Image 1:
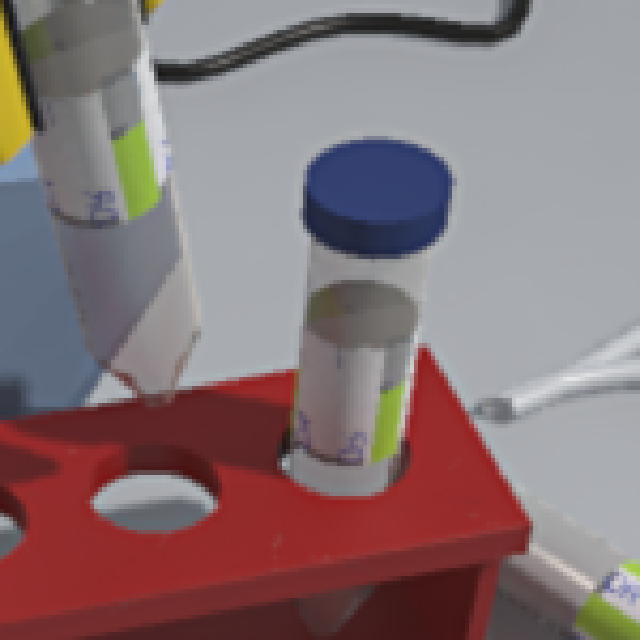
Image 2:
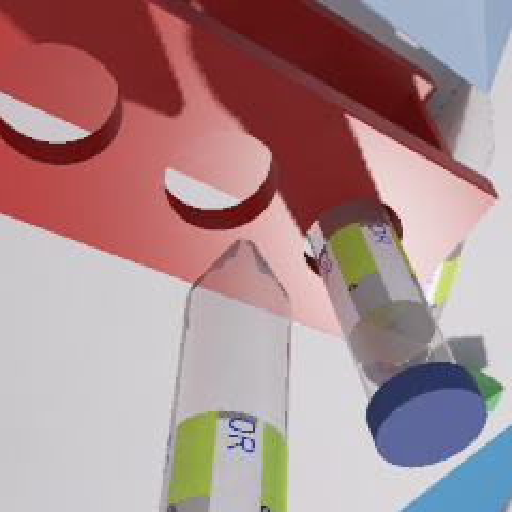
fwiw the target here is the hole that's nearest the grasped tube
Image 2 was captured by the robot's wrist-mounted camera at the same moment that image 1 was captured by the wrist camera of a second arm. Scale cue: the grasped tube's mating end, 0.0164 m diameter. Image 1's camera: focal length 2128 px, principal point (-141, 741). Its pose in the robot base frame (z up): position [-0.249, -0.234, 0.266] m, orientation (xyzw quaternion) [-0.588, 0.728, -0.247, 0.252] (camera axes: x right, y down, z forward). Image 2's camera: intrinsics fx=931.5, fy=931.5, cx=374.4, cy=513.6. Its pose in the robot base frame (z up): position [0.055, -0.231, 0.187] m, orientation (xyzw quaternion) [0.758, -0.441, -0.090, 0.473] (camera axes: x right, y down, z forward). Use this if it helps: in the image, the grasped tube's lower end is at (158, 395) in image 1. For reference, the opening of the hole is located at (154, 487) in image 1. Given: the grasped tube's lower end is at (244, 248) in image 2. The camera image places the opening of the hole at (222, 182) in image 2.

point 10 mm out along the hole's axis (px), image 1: (155, 437)

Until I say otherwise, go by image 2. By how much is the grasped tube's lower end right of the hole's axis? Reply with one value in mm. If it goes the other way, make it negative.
0.1

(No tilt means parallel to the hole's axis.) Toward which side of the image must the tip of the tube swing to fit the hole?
Left

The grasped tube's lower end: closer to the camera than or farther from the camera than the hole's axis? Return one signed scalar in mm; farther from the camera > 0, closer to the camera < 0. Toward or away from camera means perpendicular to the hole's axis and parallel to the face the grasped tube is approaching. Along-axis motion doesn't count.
0.1
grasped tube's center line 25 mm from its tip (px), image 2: (235, 355)
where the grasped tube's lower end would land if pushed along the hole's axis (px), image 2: (223, 183)
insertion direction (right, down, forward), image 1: [0.08, 0.66, 0.75]

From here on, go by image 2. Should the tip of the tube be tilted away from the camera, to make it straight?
No

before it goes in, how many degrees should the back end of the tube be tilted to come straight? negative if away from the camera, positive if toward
-4°
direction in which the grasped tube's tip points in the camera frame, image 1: [0.27, 0.50, 0.82]
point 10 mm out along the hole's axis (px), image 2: (233, 218)
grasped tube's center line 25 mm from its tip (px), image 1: (130, 278)
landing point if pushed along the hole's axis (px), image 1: (154, 486)
